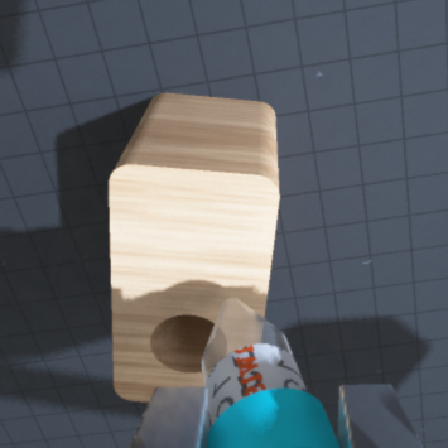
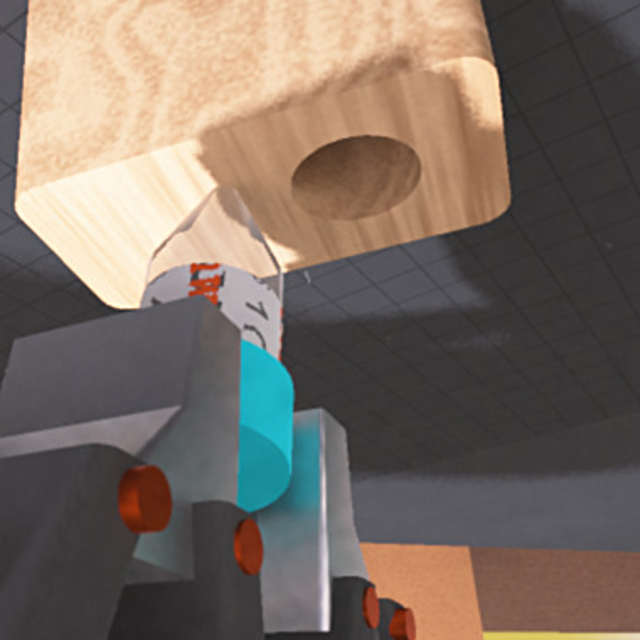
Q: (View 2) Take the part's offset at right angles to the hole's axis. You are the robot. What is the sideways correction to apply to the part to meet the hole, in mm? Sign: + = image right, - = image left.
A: +18.4 mm
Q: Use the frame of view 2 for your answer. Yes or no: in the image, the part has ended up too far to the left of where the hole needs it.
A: Yes
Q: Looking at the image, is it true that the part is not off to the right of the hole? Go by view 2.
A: Yes
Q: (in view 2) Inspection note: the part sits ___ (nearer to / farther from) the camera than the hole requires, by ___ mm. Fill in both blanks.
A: Nearer to, 5.3 mm
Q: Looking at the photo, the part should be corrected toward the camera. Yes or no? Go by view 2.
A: No
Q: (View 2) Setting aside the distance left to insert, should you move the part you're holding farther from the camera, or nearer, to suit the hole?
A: Farther
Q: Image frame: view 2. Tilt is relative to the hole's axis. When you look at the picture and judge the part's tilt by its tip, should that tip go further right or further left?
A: The tip should go further left.
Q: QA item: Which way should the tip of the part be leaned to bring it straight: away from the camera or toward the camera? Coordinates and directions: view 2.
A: The tip should be leaned 13° toward the camera.
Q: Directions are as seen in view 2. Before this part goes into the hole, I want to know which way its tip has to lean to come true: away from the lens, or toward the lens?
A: Toward the lens
